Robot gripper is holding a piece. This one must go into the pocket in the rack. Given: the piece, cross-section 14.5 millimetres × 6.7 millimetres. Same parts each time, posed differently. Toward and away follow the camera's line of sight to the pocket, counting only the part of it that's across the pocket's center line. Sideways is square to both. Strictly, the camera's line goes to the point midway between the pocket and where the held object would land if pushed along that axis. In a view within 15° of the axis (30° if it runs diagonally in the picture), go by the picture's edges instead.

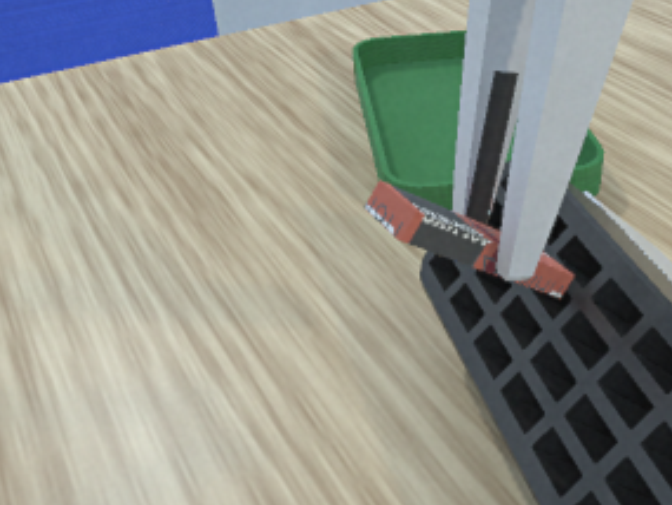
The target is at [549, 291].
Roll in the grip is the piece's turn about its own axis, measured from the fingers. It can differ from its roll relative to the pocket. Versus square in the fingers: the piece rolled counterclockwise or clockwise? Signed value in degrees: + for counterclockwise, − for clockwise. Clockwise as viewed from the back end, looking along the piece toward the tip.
-1
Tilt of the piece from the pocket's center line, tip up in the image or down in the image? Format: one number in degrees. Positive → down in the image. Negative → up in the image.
-7
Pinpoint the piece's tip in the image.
[548, 272]
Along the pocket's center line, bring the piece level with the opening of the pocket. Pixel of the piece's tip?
[559, 279]
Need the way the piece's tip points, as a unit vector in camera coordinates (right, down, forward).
[0.64, 0.27, 0.72]

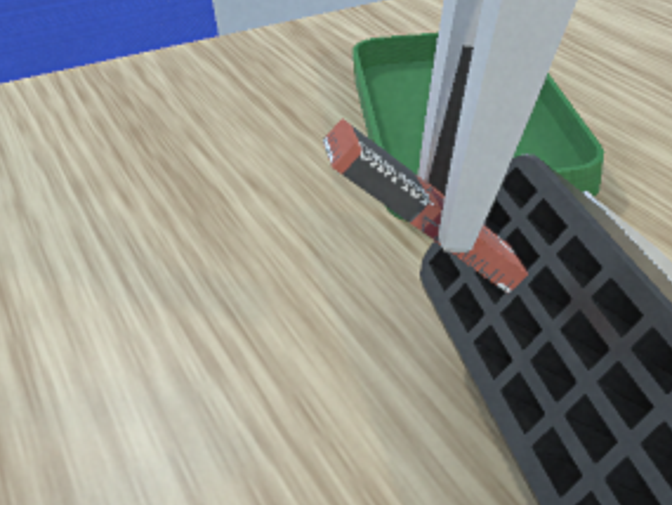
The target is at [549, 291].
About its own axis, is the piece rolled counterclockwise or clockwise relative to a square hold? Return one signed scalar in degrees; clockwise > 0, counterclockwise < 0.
0
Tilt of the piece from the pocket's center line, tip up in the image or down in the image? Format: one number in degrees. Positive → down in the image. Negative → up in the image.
+3
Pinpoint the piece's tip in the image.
[508, 268]
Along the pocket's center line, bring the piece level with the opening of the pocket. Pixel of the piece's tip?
[539, 287]
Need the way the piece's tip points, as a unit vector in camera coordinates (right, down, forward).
[0.67, 0.51, 0.54]

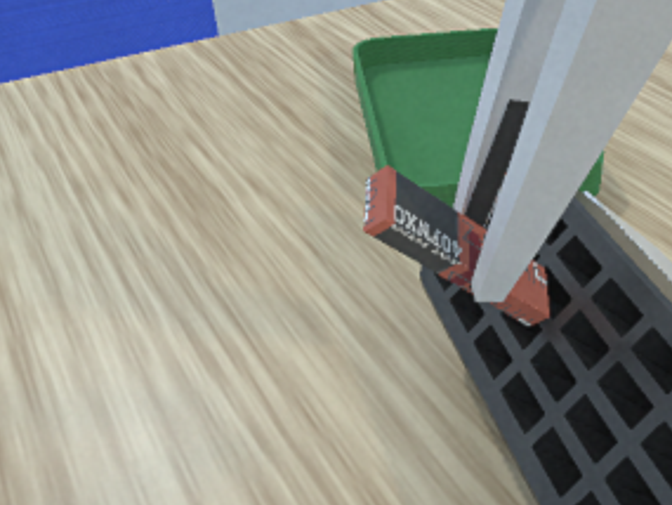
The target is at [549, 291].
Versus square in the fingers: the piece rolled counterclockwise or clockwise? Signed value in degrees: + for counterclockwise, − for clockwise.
-16
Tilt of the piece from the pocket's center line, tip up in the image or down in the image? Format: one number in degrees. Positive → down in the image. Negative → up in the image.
0
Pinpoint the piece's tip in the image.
[536, 296]
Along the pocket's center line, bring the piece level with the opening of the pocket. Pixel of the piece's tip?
[541, 299]
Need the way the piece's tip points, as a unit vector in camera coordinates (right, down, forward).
[0.66, 0.43, 0.61]

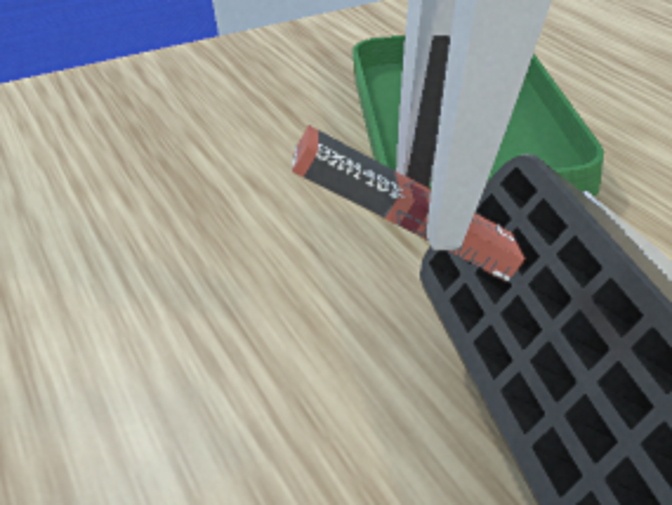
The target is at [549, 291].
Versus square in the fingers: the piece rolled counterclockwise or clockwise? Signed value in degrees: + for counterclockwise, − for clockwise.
+1
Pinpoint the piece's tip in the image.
[509, 256]
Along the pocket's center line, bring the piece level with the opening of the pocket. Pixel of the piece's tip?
[554, 285]
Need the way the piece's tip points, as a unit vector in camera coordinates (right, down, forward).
[0.83, 0.44, 0.35]

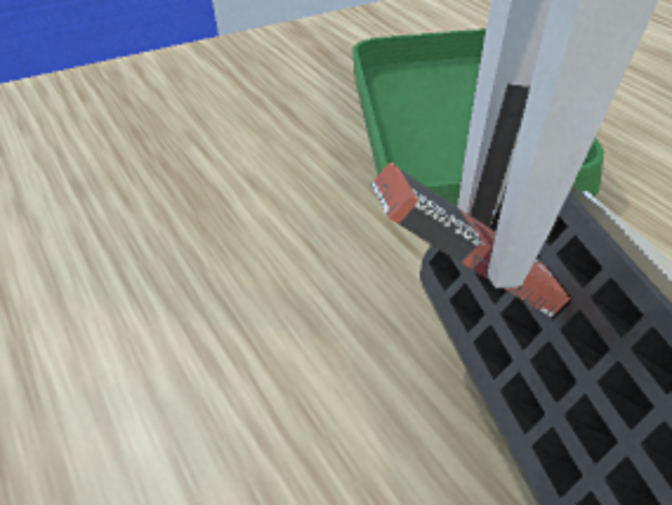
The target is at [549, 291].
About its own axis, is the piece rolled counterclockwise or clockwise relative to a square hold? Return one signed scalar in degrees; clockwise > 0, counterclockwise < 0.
0
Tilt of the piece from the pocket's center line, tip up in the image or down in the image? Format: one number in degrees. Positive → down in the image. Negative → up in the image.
0
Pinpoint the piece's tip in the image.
[547, 290]
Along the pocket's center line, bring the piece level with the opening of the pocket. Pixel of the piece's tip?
[549, 291]
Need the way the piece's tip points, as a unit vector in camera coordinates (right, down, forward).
[0.66, 0.43, 0.61]

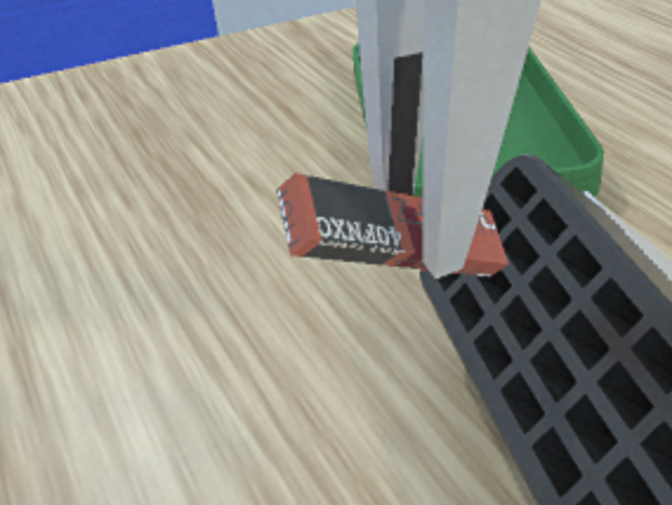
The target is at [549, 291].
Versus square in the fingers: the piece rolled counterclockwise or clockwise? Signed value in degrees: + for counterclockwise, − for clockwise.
-23
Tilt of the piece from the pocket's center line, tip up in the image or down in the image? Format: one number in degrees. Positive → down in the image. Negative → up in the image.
-16
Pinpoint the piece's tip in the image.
[489, 243]
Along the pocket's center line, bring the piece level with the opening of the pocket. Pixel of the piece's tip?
[549, 282]
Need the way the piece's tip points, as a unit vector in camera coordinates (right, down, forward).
[0.68, 0.12, 0.72]

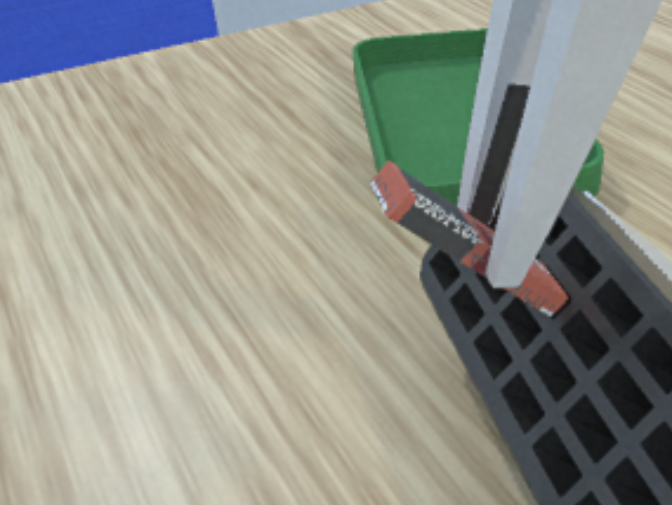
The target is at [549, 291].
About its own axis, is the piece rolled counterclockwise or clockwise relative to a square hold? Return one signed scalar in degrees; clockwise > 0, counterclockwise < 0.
-2
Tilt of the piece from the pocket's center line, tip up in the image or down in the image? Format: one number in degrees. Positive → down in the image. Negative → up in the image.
0
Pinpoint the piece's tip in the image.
[546, 289]
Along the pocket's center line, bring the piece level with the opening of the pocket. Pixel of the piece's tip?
[549, 291]
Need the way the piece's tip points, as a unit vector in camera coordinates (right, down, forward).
[0.66, 0.44, 0.61]
